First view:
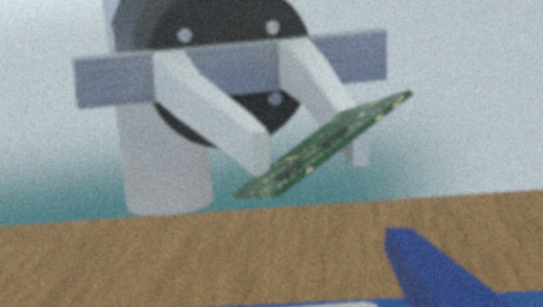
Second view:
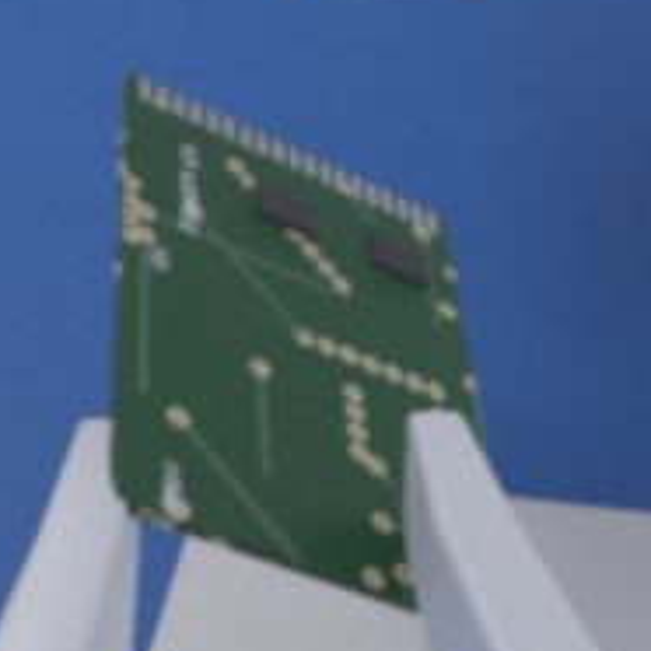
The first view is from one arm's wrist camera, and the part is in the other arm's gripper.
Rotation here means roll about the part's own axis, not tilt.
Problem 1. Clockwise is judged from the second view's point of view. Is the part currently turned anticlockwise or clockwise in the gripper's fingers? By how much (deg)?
clockwise, 31°

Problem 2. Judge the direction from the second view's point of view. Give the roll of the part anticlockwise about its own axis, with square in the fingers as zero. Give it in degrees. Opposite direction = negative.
-31
